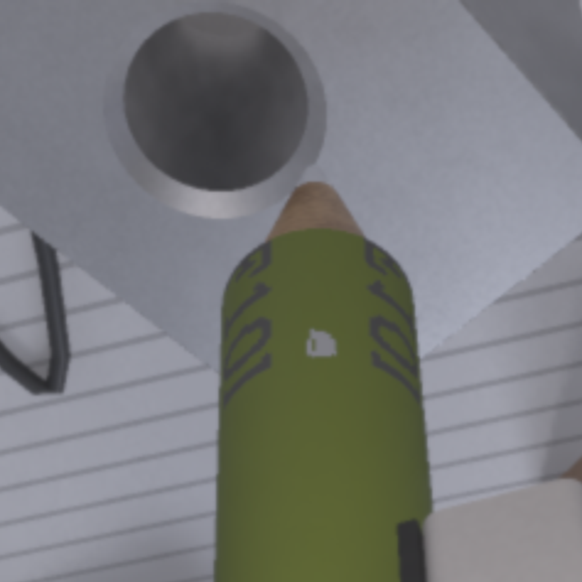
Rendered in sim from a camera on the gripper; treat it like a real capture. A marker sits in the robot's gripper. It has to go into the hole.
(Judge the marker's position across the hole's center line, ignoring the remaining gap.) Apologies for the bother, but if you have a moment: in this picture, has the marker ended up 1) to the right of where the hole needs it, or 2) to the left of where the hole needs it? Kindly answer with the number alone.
1

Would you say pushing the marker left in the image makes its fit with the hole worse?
No

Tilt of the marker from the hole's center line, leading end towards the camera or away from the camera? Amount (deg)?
2° towards

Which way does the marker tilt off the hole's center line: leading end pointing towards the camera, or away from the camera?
towards

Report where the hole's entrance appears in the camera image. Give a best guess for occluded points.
[215, 116]

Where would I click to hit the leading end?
[313, 172]

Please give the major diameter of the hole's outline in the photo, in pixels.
189

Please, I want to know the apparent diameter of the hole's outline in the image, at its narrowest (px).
176

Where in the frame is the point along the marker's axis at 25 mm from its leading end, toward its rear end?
[318, 334]

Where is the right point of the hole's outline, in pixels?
[308, 119]

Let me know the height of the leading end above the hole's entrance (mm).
10.7

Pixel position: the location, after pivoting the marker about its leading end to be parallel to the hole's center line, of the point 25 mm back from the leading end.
[318, 325]

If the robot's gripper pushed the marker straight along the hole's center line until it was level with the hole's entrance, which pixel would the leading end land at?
[311, 117]
